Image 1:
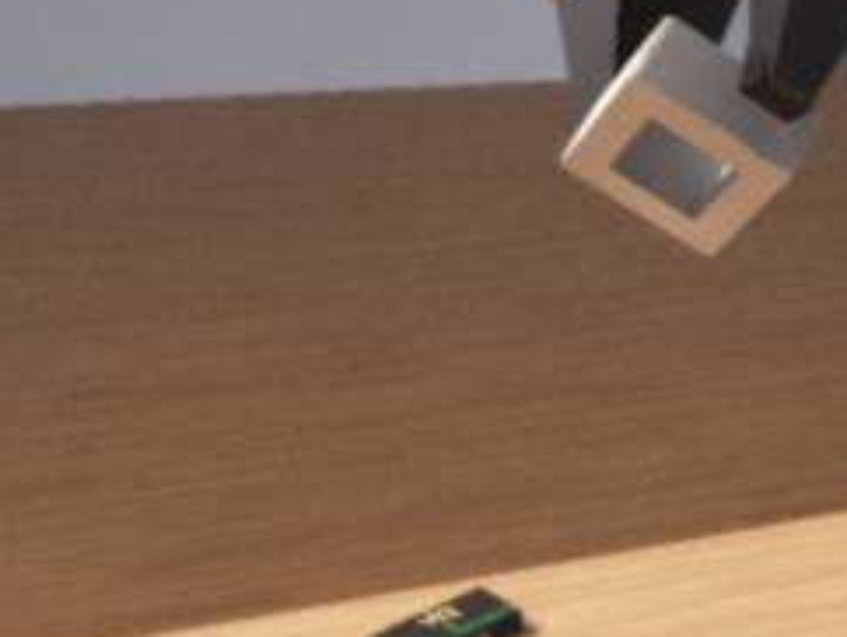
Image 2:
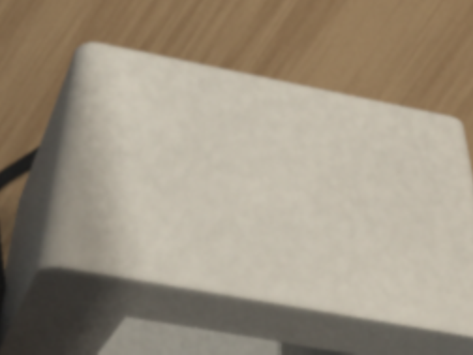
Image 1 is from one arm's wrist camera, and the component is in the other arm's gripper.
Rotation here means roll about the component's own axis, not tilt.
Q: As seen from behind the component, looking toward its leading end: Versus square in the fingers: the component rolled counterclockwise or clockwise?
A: clockwise
